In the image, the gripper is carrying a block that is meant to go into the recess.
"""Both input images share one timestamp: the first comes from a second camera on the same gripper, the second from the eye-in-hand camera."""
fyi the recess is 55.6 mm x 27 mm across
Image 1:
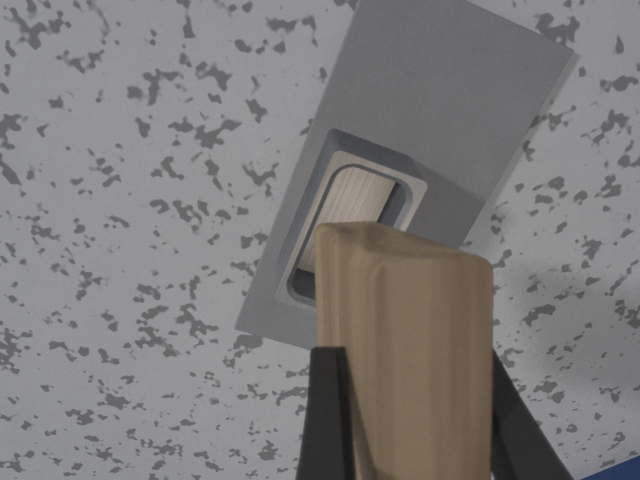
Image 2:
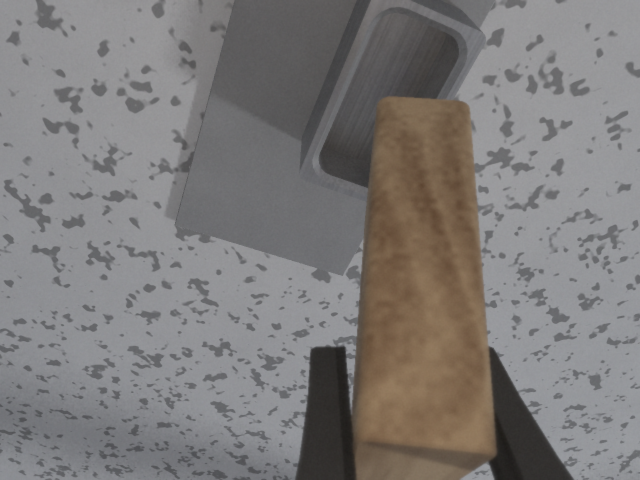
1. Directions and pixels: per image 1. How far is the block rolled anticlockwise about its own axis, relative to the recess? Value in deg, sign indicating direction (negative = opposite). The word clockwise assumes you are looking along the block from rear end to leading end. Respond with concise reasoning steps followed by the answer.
Across its leading end, its midline runs from (317,304) to (380,300)
Matched to the recess, that would run from (319,293) to (378,312)
So it's rolled about 21° anticlockwise
Final answer: 21
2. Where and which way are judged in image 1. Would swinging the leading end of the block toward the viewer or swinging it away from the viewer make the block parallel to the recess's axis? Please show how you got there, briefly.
Leading end at (349,302)
50 mm back along its center line: (397,362)
If it were straight, that would be at (371,438)
The difference has a component of 58.1 px toward the viewer
At about 3.53 px/mm, that's 58.1 / 3.53 = 16.5 mm
Its rear end leans asin(16.5 / 50) = 19° that way, so its leading end points away from the viewer
Final answer: Toward
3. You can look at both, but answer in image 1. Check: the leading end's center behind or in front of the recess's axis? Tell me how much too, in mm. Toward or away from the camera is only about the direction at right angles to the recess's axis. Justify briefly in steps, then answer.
Image 1: leading end at (349,302), recess at (347,244)
Image 2: leading end at (409,171), recess at (384,113)
Let g be the gap along the axis, d the offset away from image 1's camera, and s the offset to the right in image 1
s ≈ -2.7 mm
In image 1 it looks 17.3 mm out along the axis: 0.48 g + 0.88 d + 0.01 s = 17.3
In image 2 it looks 15.7 mm out along the axis: 0.4 g - 0.91 d - 0.12 s = 15.7
Solving: g = 37.1 mm, d = -0.6 mm
Final answer: 0.6 mm in front
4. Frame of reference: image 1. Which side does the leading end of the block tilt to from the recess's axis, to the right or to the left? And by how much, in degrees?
9° left
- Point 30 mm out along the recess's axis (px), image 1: (355,289)
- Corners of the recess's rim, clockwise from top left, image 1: (342,163), (413,189), (351,313), (286,294)
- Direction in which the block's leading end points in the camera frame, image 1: [-0.14, -0.12, 0.98]
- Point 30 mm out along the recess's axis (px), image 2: (395,158)
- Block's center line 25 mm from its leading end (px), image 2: (408,255)
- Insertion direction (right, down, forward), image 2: [0.00, -0.60, 0.80]
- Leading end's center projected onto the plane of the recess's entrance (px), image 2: (393,113)
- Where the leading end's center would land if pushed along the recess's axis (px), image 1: (339,244)
